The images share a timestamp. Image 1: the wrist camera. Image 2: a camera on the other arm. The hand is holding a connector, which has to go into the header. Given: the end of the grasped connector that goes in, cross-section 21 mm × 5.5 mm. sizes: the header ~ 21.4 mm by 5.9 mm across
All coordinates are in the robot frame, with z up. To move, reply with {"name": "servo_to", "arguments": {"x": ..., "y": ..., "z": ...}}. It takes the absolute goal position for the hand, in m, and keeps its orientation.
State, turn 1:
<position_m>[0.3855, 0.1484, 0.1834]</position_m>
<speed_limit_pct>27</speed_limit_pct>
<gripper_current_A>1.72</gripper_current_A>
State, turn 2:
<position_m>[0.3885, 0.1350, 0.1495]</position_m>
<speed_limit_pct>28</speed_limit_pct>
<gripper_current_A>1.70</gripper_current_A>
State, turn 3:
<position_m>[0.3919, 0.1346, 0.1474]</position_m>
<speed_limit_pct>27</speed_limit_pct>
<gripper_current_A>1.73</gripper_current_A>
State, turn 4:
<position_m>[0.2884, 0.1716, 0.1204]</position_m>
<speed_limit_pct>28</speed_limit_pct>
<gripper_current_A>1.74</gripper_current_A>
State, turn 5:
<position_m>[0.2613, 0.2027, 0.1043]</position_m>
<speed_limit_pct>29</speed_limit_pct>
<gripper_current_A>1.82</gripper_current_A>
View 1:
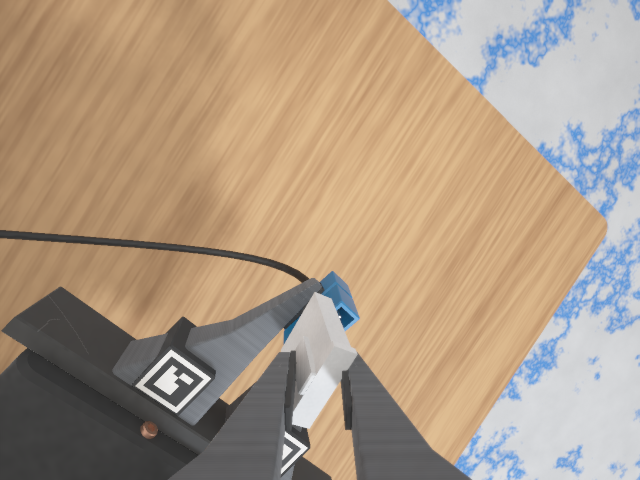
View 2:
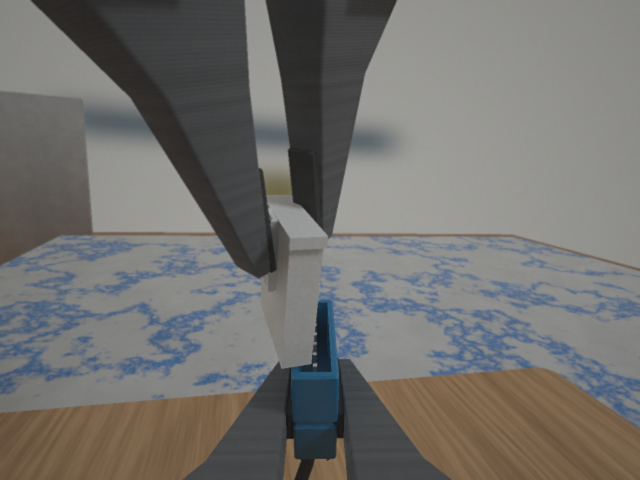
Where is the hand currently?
[0.2613, 0.2027, 0.1043]
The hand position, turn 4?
[0.2884, 0.1716, 0.1204]
